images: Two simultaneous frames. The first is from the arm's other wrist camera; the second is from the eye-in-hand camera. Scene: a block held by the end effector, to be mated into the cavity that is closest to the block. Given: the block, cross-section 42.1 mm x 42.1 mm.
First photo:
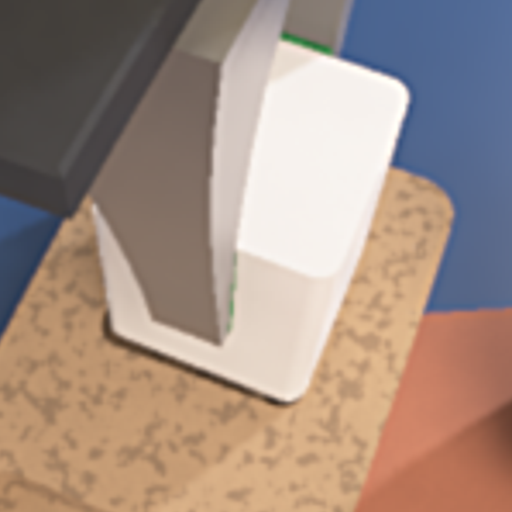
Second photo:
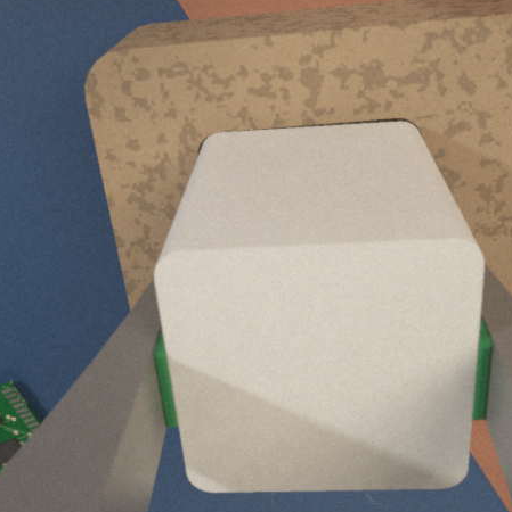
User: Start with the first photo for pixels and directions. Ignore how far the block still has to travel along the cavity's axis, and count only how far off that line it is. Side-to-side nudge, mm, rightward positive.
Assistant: -1.5 mm
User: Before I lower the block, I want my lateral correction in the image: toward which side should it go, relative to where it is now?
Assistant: The left.
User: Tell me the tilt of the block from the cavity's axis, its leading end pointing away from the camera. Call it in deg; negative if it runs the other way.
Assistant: 0
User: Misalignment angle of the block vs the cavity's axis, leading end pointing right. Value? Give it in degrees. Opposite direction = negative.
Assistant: 0
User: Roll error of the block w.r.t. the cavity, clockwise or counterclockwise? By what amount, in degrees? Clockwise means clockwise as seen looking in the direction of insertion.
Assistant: clockwise, 1°
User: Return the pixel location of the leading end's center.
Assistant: [240, 281]
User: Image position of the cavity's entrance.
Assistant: [232, 284]
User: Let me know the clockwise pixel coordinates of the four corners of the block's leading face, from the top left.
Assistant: [187, 170], [367, 237], [298, 406], [104, 329]
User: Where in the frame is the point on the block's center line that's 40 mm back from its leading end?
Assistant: [250, 171]
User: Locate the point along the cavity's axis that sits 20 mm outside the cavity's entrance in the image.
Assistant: [236, 235]
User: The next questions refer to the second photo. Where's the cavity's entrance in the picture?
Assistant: [313, 228]
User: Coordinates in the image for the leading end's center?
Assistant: [313, 226]
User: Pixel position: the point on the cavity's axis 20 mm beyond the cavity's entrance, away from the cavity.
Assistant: [315, 274]
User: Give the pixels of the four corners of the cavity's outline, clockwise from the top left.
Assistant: [194, 134], [423, 116], [420, 312], [221, 322]
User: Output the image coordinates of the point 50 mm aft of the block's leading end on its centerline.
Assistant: [320, 376]
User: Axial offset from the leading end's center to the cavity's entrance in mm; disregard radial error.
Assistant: 2.8 mm
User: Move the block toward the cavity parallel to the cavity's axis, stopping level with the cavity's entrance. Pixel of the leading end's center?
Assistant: [313, 221]
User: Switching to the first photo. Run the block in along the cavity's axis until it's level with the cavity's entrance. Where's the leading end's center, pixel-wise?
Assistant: [239, 287]
